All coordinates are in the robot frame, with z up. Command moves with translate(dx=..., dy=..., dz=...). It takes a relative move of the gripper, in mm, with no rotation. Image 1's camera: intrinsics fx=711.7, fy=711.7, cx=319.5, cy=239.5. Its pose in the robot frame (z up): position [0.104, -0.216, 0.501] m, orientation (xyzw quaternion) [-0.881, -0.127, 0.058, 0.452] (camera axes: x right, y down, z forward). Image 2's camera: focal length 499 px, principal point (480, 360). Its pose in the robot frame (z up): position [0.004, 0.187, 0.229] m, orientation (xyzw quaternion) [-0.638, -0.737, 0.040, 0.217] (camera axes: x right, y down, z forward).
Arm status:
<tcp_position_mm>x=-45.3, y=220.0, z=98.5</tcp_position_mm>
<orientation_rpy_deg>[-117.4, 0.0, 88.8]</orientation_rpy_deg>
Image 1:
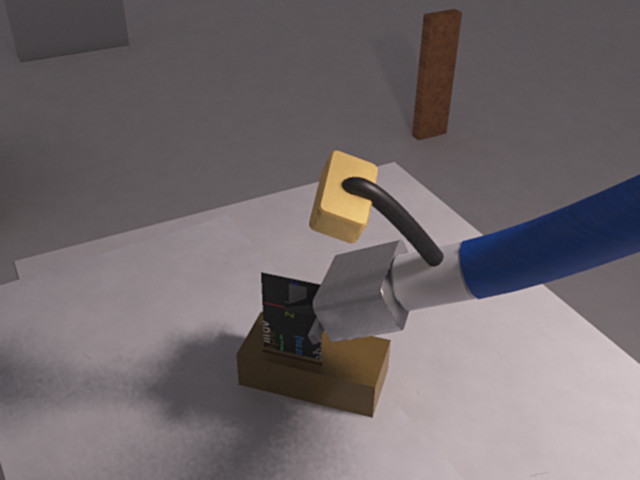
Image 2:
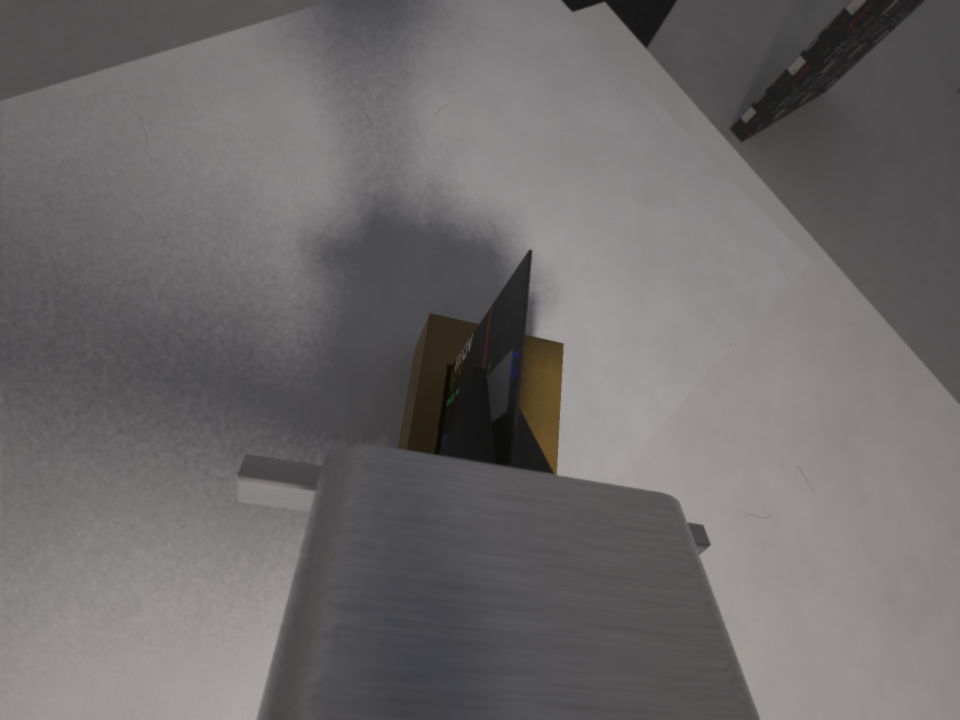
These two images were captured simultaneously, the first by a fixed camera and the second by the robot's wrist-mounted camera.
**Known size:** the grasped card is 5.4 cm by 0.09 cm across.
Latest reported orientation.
[-117.4, 0.0, 88.8]

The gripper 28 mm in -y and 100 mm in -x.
translate(dx=-100.0, dy=-28.0, dz=0.0)

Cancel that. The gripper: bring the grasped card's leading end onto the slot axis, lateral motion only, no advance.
translate(dx=-0.4, dy=0.0, dz=0.0)
